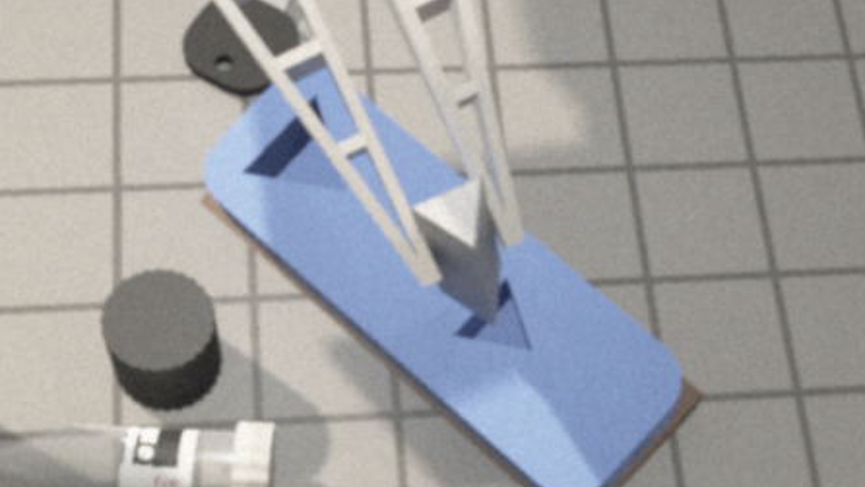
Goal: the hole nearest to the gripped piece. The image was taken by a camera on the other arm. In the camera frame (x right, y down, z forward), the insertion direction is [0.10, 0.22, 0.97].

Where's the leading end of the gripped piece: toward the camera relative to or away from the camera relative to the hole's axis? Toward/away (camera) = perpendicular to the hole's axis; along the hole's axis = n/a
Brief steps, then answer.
Tip at (479, 294), hole at (497, 320)
Gap along the axis ≈ 8.9 mm
Pushed straight in, it lands at (483, 308)
Its miss has a component of 15.8 px away from the camera
Scale that way ≈ 5.27 px/mm
Offset = 15.8 / 5.27 = 3.0 mm
=> Away
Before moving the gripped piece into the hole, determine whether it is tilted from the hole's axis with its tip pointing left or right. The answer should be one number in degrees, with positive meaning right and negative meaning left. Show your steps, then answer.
Tip at (479, 294)
30 mm back along its center line: (463, 238)
If it were straight, that would be at (464, 238)
The difference has a component of 0.7 px left
At about 6.38 px/mm, that's 0.7 / 6.38 = 0.1 mm
Its rear end leans asin(0.1 / 30) = 0° that way
=> 0
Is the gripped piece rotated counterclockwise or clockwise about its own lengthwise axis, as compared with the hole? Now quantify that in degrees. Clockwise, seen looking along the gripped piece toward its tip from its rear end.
Clockwise, 23°
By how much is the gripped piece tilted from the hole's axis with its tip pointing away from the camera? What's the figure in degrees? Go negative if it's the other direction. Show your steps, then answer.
Tip at (479, 294)
30 mm back along its center line: (463, 238)
If it were straight, that would be at (464, 238)
The difference has a component of 0.2 px away from the camera
At about 6.04 px/mm, that's 0.2 / 6.04 = 0.0 mm
Its rear end leans asin(0.0 / 30) = 0° that way
=> 0
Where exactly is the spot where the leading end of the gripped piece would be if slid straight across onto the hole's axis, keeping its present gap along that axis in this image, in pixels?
(493, 307)
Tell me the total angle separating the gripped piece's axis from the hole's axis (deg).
0°
